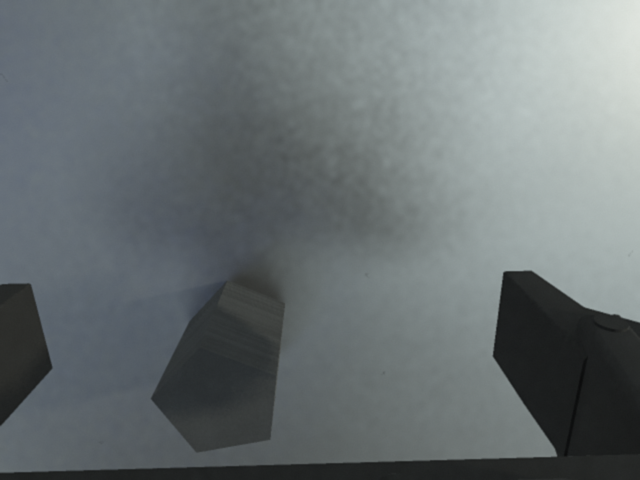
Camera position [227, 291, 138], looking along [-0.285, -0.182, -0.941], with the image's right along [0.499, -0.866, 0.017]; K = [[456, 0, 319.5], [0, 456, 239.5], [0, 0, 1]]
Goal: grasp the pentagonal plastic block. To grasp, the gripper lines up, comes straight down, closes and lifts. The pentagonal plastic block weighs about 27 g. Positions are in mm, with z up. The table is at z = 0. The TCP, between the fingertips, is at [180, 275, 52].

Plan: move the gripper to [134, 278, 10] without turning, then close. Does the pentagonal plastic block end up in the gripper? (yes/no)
yes

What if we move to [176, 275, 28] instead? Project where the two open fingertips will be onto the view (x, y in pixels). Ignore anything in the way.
[87, 292] and [454, 282]

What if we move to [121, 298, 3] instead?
[0, 352] and [284, 345]

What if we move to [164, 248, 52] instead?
[133, 430] and [547, 419]
